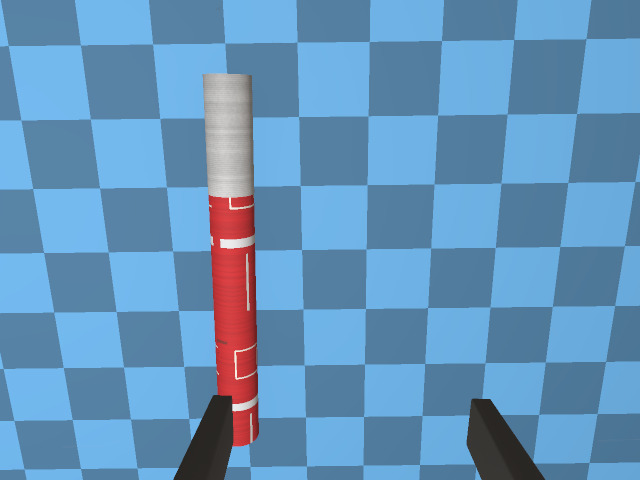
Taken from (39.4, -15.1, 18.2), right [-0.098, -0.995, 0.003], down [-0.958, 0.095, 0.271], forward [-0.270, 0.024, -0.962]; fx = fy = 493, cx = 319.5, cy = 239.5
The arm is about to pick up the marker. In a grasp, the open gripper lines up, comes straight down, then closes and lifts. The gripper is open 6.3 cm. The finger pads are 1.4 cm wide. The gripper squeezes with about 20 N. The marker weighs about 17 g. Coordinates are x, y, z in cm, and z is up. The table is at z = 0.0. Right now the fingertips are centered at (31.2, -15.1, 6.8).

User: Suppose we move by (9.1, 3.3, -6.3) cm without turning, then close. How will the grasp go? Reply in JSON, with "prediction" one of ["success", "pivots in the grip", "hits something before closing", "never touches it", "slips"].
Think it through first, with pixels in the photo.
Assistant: Open fingertips: (129, 84) and (314, 87)
Their height above the table: 0.5 cm
Way in: clear.
The fingers overlap it by 1.1 cm from their tips.
Width at the pads: 1.5 cm
Once gripped, the pads press on it head-on.
Weight: about 17 g
Center of mass: (234, 271), 6.6 cm horizontally from the middle of where it's gripped
The pads can hold that.
Answer: {"prediction": "success"}

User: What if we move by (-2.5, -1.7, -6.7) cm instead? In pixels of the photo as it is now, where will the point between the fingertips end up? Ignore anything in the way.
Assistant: (385, 368)

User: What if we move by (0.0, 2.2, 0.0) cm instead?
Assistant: (268, 427)

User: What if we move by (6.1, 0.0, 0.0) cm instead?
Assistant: (329, 195)

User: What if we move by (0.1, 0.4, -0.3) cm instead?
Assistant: (333, 413)
